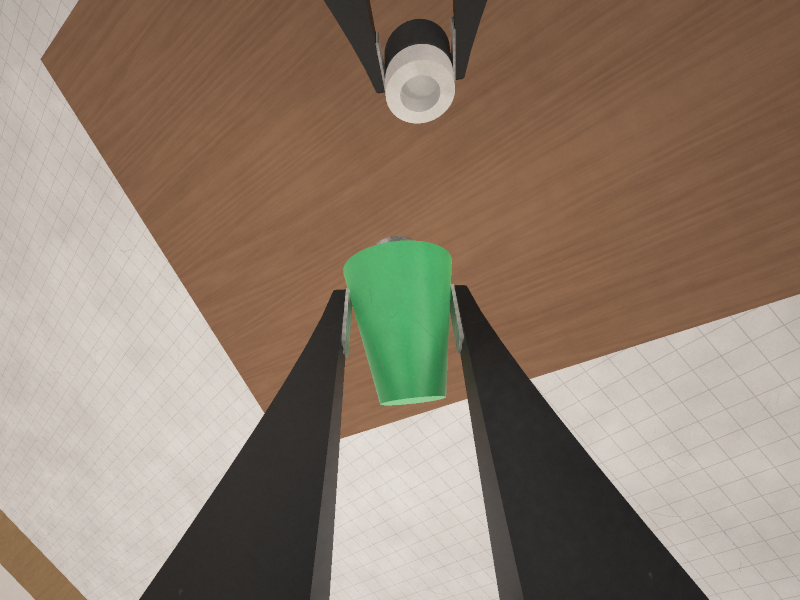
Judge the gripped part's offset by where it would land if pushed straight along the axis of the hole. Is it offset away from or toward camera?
Toward
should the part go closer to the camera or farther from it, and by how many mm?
farther from the camera, 2.9 mm
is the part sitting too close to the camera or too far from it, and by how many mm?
too close to the camera, 2.9 mm
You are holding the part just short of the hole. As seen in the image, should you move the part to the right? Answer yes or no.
Yes
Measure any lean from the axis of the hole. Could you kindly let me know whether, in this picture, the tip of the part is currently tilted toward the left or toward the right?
The tip is tilted toward the left.
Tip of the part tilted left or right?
Left
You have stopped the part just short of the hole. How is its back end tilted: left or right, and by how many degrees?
Right, 4°
